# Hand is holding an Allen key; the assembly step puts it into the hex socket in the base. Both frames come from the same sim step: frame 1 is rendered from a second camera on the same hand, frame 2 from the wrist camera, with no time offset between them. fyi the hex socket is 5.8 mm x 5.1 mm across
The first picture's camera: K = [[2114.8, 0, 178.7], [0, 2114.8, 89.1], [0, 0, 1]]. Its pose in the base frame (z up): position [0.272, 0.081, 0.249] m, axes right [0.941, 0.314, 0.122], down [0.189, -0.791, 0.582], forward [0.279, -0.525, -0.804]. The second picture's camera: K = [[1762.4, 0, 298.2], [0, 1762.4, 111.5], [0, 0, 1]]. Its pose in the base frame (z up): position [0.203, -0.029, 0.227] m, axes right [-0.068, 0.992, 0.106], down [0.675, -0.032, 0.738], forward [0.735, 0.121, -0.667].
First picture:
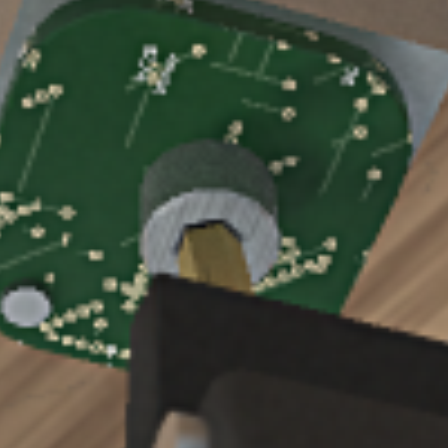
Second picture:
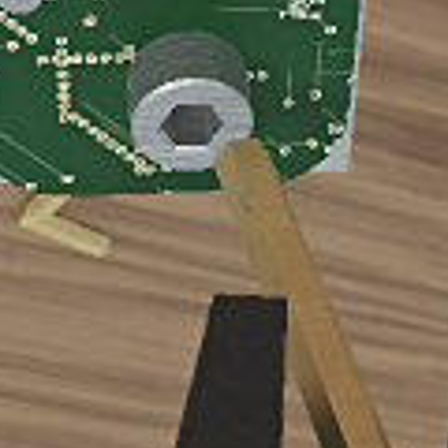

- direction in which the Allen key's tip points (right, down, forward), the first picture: [-0.10, -0.41, 0.91]
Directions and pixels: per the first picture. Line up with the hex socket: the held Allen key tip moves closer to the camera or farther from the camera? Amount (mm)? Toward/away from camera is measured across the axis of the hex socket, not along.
4.2 mm farther
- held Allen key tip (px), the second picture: [240, 155]
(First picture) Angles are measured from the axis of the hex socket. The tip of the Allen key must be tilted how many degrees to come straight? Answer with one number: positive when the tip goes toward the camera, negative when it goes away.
+9°
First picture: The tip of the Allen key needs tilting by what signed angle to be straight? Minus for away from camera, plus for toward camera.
+9°
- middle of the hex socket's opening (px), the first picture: [210, 248]
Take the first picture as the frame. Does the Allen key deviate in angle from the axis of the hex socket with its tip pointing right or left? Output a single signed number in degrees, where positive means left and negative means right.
5
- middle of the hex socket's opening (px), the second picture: [192, 128]
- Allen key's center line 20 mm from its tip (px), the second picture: [305, 320]
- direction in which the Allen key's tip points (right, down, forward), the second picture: [-0.29, -0.66, 0.69]
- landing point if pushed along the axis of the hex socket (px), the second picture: [234, 113]
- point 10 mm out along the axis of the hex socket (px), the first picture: [214, 328]
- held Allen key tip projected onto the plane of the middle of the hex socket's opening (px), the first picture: [207, 207]
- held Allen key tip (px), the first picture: [209, 250]
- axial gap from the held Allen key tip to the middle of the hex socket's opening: 5.6 mm
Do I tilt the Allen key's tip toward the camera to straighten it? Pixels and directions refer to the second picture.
No.
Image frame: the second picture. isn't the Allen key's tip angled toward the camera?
yes
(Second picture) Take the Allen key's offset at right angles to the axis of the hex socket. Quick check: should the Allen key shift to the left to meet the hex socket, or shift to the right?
It should shift to the left.
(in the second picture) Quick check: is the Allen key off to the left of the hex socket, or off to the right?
It's off to the right.
